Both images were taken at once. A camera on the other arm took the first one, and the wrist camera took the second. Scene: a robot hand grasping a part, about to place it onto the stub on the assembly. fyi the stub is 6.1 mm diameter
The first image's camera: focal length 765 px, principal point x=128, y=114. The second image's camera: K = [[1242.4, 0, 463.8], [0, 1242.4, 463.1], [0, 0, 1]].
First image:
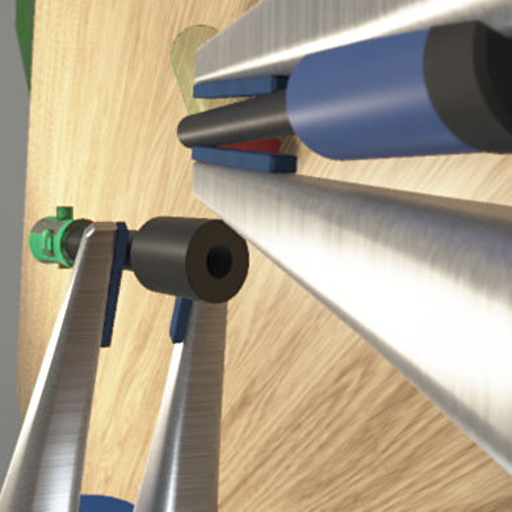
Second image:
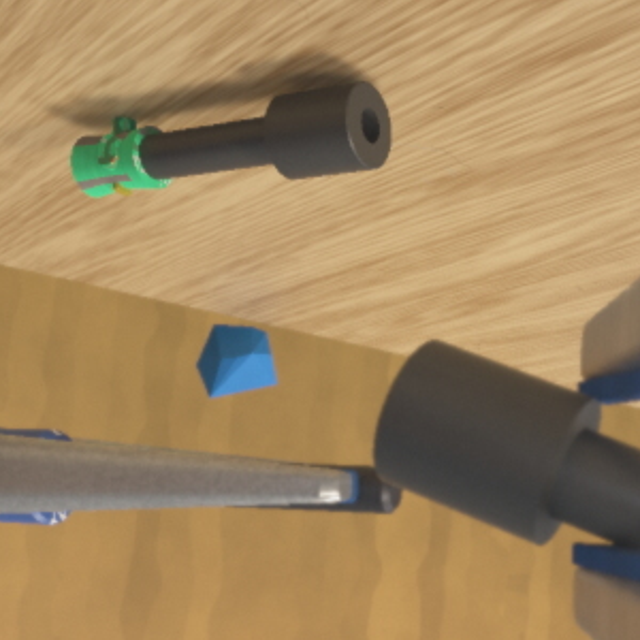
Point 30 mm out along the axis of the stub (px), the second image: x=631, y=499
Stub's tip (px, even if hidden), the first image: x=191, y=132
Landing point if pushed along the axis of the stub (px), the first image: x=240, y=267
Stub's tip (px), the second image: x=396, y=490
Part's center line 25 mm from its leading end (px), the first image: x=144, y=251
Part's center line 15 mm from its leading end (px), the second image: x=537, y=460
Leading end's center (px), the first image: x=219, y=261
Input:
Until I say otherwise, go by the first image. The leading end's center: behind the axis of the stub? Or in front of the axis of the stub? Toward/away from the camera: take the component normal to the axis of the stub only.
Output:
Behind
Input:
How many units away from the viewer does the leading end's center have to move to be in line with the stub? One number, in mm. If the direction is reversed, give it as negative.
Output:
-10.3
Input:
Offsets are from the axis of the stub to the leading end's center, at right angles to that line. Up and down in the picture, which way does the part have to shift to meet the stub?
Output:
Up
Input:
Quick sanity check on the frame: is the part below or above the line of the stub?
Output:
Below
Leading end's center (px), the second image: x=409, y=409
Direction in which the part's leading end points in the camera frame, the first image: [0.55, -0.08, -0.83]
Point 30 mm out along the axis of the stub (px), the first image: x=146, y=141
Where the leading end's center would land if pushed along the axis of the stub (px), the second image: x=318, y=408
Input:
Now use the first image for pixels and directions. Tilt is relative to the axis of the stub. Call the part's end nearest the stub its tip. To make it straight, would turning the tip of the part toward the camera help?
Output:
Yes
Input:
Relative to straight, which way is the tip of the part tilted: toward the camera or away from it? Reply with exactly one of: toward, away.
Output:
away
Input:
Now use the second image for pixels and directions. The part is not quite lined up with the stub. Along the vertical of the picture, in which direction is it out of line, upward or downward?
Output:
Upward
